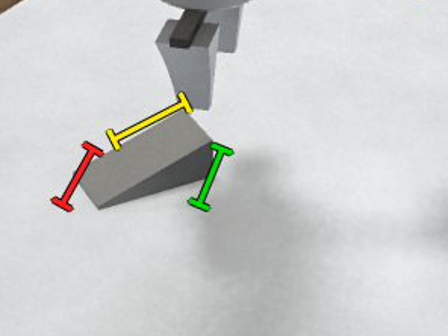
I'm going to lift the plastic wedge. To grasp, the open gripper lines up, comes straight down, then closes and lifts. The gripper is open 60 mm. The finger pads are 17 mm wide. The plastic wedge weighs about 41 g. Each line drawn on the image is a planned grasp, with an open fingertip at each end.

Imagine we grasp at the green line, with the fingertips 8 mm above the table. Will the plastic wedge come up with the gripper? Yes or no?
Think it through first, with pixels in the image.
Open fingertips: (199, 204) and (222, 149)
Way in: clear.
The fingers overlap it by 19 mm from their tips.
They only catch its edge, so the first finger pushes it aside.
Answer: No
